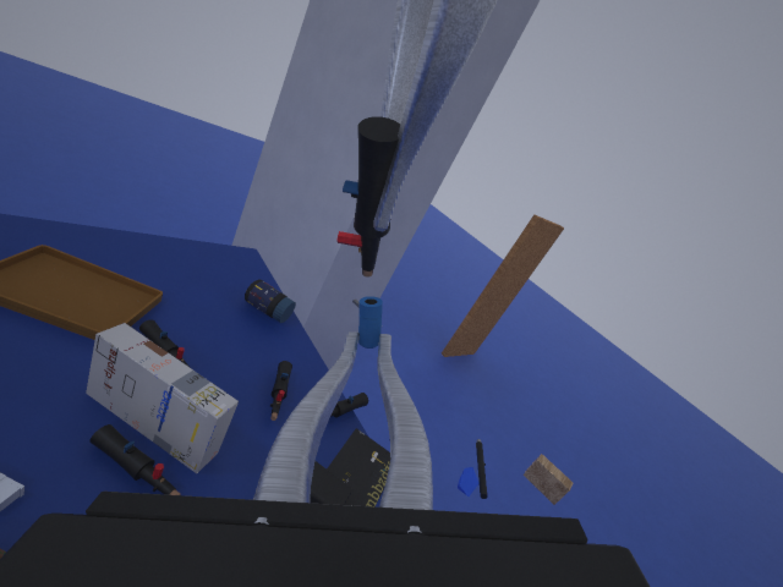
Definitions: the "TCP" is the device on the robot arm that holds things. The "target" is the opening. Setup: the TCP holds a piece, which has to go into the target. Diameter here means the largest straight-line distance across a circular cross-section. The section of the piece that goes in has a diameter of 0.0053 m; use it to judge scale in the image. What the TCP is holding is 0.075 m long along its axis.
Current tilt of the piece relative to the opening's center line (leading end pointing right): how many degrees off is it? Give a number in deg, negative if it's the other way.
-3

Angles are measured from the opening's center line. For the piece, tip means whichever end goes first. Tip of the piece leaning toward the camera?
No

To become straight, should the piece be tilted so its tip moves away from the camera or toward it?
It should be tilted so its tip moves toward the camera.

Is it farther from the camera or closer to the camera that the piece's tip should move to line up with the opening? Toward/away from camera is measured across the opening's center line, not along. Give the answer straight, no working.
Closer
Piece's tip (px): (367, 273)
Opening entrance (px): (371, 301)
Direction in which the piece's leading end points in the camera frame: [-0.11, 0.60, 0.79]
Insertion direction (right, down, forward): [-0.06, 0.90, 0.44]
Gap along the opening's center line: 10.7 mm
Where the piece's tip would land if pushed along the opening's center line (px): (366, 292)
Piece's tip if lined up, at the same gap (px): (371, 281)
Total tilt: 27°
